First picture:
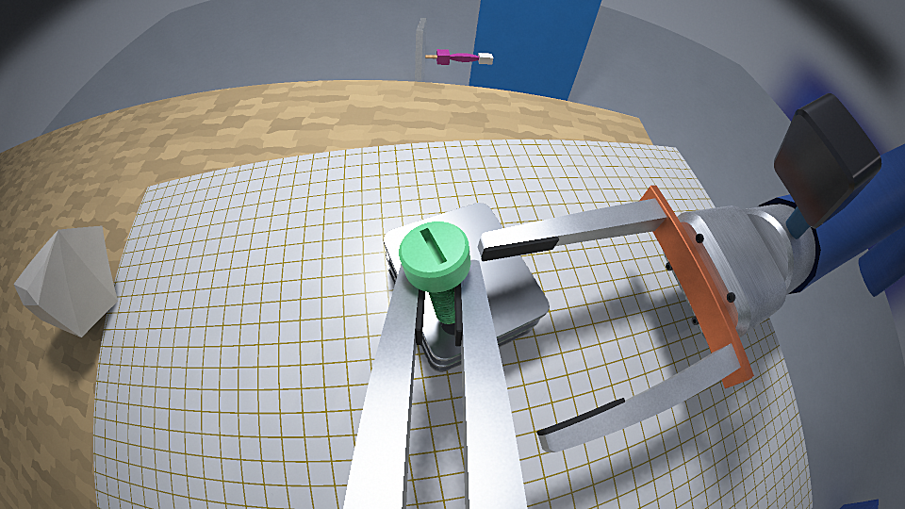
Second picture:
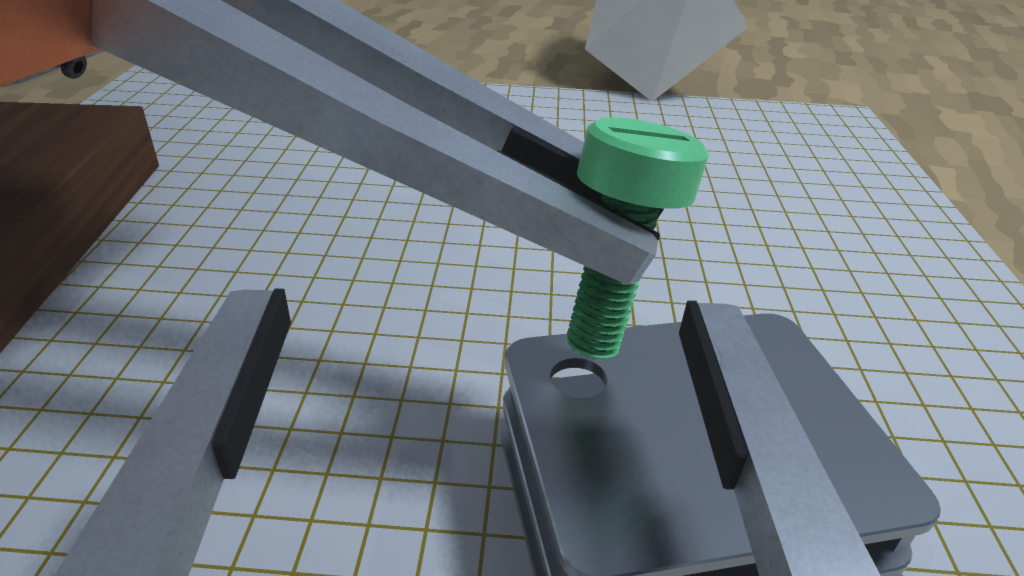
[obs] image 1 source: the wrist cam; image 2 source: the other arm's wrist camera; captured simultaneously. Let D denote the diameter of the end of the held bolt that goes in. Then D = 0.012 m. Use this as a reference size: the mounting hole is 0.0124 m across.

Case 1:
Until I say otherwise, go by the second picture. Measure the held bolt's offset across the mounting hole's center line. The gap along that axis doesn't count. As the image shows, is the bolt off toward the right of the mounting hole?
Yes
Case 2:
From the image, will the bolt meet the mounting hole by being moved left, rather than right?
Yes
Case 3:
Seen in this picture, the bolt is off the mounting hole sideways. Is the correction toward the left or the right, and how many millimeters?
Toward the left, 1.9 mm
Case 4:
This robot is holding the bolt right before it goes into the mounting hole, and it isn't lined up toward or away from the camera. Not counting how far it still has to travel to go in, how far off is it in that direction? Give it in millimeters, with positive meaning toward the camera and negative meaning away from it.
-2.8 mm
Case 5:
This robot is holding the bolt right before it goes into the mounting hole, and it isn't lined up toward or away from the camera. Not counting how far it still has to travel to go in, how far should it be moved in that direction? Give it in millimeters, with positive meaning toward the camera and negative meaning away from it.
+2.8 mm
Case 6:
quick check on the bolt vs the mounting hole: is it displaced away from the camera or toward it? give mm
away from the camera, 2.8 mm
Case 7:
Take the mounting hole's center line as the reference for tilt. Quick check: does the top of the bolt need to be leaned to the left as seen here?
Yes.
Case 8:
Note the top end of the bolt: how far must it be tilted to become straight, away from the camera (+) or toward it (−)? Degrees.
-10.3°
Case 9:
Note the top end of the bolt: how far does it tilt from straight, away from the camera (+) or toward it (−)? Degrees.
10.3°
